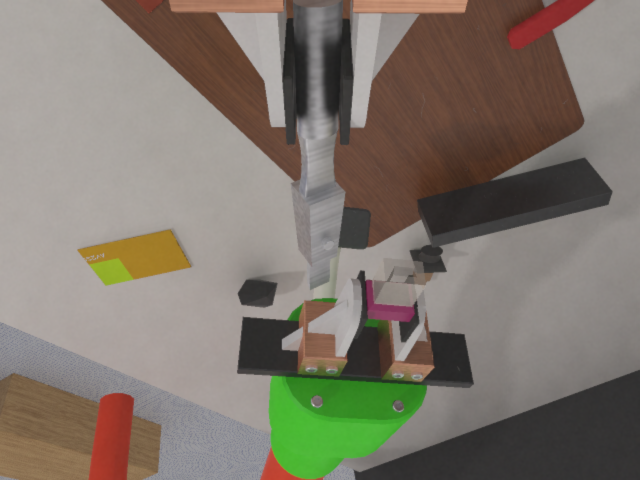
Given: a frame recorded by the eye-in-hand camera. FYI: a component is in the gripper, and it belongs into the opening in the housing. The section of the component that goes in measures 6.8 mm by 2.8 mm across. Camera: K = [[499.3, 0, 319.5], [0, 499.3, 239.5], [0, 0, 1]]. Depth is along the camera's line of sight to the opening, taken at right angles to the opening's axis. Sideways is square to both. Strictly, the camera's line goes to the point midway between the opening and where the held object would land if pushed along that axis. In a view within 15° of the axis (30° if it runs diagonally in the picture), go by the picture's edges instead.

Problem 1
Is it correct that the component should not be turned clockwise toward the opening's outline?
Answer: No
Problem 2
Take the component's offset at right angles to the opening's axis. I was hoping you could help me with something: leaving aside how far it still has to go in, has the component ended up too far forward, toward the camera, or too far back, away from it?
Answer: forward
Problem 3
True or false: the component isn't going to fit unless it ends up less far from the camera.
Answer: False
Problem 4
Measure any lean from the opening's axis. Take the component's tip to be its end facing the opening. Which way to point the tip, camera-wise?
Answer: Away from the camera.
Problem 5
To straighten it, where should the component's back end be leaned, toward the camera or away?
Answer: It should be leaned toward the camera.
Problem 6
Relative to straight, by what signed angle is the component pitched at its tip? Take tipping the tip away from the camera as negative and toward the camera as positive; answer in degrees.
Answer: +3.4°
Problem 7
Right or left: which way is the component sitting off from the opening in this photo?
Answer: left
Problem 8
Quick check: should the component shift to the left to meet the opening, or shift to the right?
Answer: It should shift to the right.
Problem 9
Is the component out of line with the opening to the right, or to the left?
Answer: left
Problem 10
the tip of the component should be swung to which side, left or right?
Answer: left
